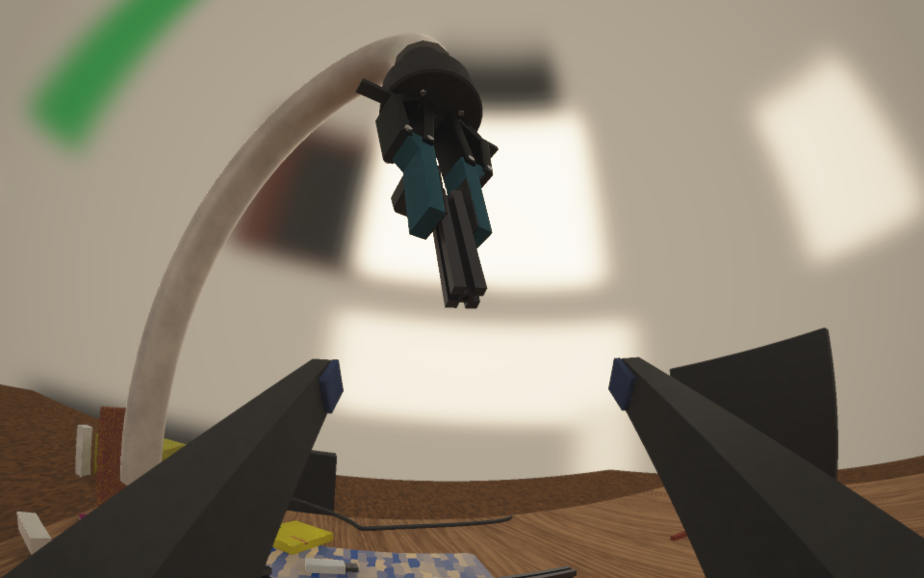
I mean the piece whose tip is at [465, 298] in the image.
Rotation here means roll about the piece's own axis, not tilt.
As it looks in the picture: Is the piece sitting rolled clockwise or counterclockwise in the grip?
Counterclockwise
